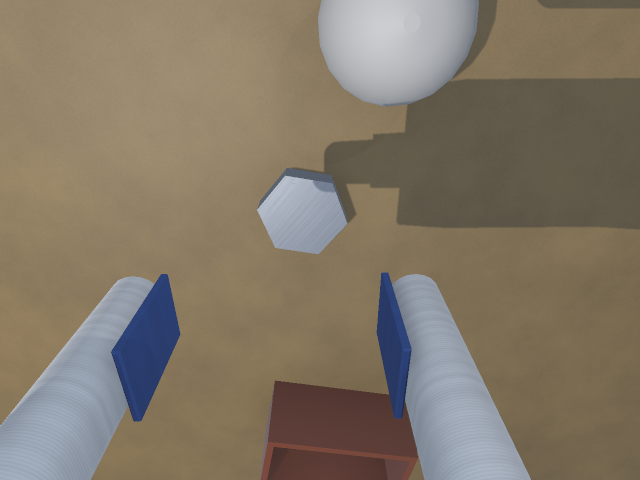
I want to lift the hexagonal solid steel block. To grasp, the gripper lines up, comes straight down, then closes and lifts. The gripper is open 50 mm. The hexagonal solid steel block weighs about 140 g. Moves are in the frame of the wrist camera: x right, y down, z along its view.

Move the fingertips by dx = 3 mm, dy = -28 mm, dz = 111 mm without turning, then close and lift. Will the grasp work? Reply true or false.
true

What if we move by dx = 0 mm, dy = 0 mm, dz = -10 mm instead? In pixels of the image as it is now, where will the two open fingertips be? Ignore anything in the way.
(157, 312) and (383, 310)

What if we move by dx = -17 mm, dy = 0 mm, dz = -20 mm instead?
(50, 321) and (305, 319)

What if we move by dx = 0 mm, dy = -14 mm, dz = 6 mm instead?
(182, 247) and (375, 246)

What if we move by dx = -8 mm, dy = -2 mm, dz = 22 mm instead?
(176, 285) and (342, 284)

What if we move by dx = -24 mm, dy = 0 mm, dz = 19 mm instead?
(116, 294) and (287, 292)

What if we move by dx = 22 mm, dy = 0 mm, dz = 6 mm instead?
(268, 300) and (459, 299)
